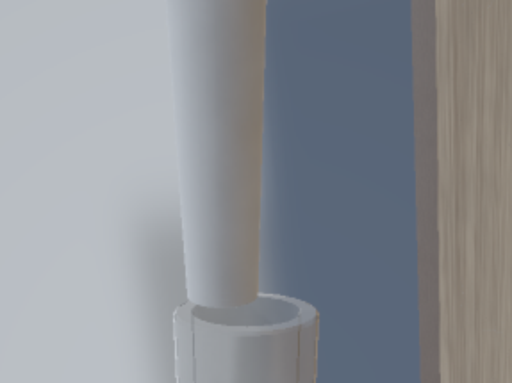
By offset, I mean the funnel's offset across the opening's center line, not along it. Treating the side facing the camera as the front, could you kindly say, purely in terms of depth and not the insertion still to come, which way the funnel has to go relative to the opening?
Toward the back
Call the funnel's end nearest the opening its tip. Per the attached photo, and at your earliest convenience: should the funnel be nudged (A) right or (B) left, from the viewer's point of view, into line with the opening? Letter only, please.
A
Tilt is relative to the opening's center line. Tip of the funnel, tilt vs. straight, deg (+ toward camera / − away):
-6°
